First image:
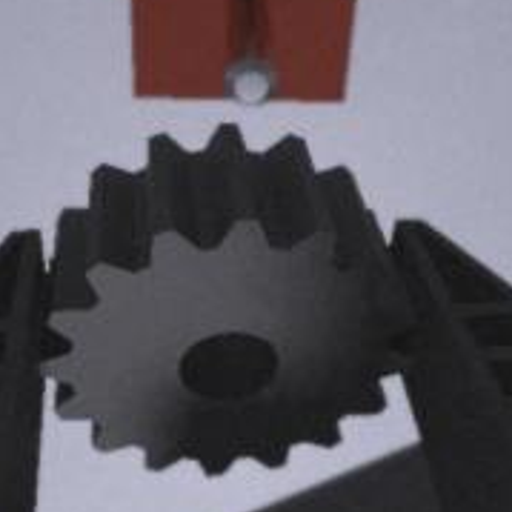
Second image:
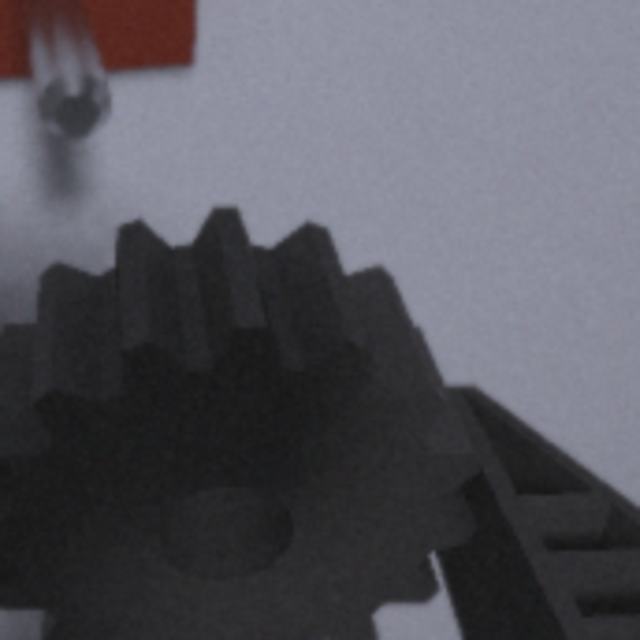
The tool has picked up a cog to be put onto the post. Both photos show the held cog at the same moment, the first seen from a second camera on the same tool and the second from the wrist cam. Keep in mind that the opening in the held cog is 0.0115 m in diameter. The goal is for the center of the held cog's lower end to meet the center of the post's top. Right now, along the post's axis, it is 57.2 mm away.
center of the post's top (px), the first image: (251, 87)
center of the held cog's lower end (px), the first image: (214, 263)
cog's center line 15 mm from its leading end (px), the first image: (226, 348)
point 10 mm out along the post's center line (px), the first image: (252, 109)
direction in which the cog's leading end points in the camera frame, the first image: [-0.06, -0.63, 0.77]
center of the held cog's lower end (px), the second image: (206, 402)
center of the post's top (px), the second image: (77, 114)
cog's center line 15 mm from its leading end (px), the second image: (222, 512)
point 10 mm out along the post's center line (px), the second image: (87, 154)
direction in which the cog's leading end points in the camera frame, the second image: [-0.06, -0.63, 0.77]
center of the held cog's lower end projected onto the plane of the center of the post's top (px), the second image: (118, 104)
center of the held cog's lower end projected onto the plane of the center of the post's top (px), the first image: (221, 91)
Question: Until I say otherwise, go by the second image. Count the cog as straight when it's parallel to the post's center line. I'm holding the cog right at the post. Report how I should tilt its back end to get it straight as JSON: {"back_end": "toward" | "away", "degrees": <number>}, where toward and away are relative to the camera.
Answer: {"back_end": "away", "degrees": 8}
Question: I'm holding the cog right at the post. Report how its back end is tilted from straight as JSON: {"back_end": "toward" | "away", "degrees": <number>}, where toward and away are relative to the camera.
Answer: {"back_end": "toward", "degrees": 8}
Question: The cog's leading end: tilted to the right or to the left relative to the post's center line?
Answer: right
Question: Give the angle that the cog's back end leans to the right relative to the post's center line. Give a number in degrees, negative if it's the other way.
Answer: -5
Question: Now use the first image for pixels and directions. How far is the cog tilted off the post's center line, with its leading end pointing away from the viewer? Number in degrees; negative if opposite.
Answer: -7
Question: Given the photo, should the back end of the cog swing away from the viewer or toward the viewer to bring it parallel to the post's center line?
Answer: toward
